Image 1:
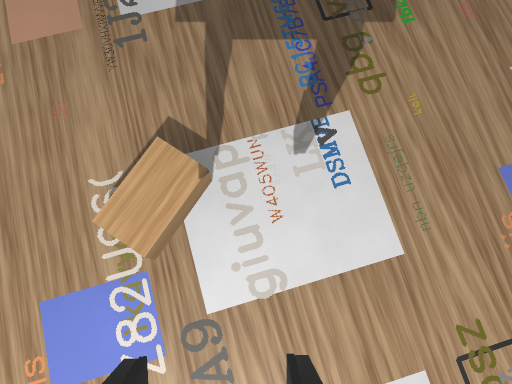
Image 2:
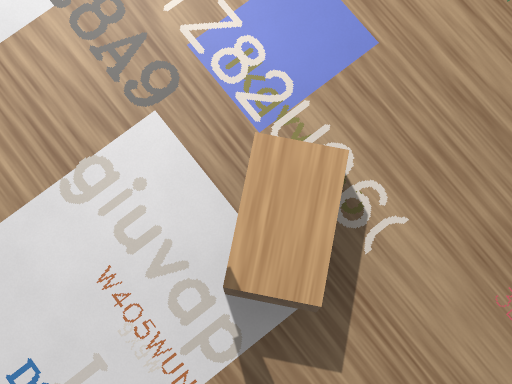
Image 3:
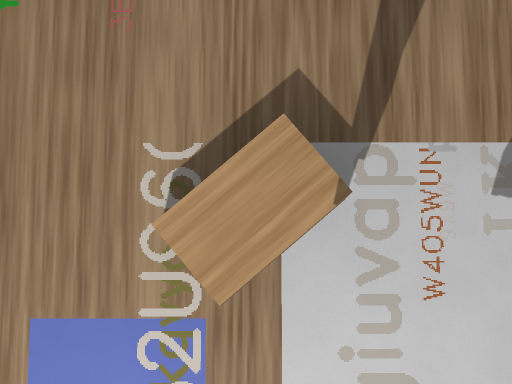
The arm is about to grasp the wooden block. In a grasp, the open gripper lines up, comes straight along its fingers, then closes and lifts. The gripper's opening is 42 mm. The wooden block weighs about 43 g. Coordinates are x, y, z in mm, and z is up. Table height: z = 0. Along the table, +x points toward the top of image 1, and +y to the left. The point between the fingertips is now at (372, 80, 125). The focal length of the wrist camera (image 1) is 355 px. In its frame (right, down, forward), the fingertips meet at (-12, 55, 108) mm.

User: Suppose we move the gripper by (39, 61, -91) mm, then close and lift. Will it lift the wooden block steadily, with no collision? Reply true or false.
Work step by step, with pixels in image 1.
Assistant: Open fingertips: (89, 258) and (163, 257)
Their height above the table: 34 mm
Way in: clear.
Between the pads: nothing. They close 8 mm short of it.
Answer: false

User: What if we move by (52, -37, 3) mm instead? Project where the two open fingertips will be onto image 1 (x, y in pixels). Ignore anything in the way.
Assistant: (269, 205) and (395, 204)
